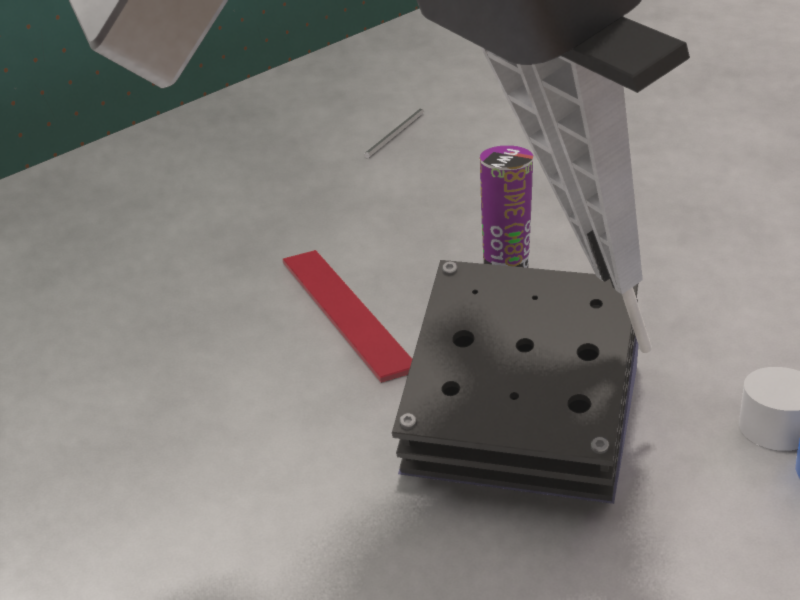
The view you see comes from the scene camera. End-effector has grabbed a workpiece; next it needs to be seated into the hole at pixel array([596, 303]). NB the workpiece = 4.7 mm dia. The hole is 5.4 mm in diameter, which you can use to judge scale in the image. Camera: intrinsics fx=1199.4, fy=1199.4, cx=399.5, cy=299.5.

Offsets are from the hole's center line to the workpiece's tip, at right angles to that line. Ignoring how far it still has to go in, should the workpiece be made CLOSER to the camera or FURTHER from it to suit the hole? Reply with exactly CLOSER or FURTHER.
FURTHER
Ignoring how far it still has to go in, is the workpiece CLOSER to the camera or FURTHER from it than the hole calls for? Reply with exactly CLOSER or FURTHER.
CLOSER
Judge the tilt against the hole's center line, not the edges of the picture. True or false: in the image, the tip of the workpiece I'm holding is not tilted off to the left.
True
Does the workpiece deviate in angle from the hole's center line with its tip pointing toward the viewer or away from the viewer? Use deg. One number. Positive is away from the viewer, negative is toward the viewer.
-7
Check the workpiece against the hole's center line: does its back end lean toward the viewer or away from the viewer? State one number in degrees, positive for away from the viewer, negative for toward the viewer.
7
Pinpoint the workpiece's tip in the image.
[646, 348]
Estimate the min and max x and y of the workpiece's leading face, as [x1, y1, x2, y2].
[640, 344, 652, 353]
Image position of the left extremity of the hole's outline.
[589, 303]
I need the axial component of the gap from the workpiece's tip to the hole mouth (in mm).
1.7 mm
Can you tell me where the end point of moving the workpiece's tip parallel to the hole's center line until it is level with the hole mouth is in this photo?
[646, 351]
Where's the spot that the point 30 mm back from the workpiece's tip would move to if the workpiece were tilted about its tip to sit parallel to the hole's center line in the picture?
[648, 299]
